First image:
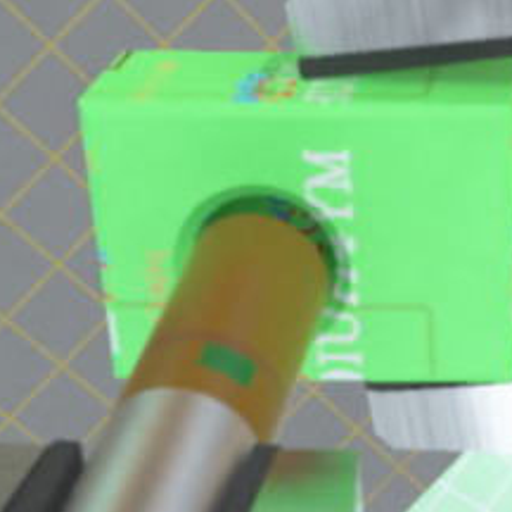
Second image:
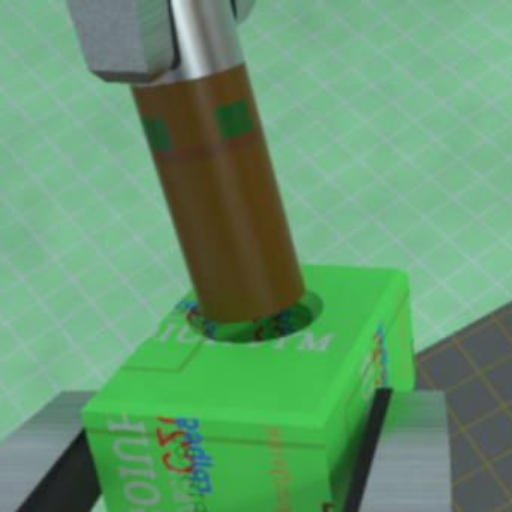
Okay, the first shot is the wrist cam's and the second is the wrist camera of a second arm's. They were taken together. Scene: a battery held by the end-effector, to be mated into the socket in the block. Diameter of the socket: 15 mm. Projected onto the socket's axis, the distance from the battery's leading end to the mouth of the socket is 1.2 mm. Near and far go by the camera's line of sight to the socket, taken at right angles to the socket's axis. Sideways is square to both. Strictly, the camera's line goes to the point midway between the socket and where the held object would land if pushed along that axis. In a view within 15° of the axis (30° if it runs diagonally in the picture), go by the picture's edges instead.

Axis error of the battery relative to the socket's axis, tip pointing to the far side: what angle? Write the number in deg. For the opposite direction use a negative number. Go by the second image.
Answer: -6
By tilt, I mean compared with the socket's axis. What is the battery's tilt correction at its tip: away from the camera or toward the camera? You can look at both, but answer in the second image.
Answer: The tip needs 6° away from the camera.
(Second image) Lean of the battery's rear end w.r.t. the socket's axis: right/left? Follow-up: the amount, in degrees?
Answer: 7° left
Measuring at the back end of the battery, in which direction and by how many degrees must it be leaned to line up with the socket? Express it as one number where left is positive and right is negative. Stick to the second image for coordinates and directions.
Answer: -7°
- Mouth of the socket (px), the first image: (262, 270)
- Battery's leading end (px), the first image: (260, 275)
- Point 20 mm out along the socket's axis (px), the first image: (223, 351)
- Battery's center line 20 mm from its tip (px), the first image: (213, 385)
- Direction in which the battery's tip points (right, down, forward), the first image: [0.07, -0.61, 0.79]
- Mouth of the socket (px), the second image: (255, 311)
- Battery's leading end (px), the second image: (254, 303)
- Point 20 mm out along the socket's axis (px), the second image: (233, 169)
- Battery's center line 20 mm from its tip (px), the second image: (212, 158)
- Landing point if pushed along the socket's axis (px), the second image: (255, 311)
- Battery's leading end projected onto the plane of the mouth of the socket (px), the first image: (262, 270)
